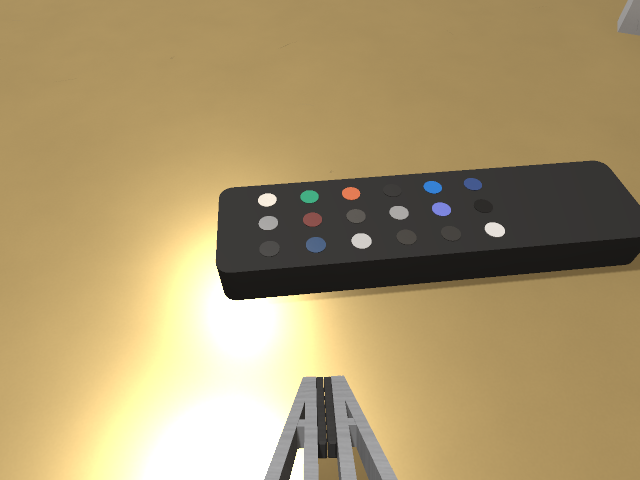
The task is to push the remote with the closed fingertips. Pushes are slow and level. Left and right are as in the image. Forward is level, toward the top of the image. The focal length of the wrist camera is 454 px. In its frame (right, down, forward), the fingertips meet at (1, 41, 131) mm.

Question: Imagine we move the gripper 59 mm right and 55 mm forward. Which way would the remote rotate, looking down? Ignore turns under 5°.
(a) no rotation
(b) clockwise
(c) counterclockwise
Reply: c

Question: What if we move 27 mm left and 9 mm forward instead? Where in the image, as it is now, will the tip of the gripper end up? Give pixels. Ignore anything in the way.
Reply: (233, 354)

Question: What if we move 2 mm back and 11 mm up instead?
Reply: (323, 375)

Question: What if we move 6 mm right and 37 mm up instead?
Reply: (351, 315)

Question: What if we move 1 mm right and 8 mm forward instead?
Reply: (325, 358)
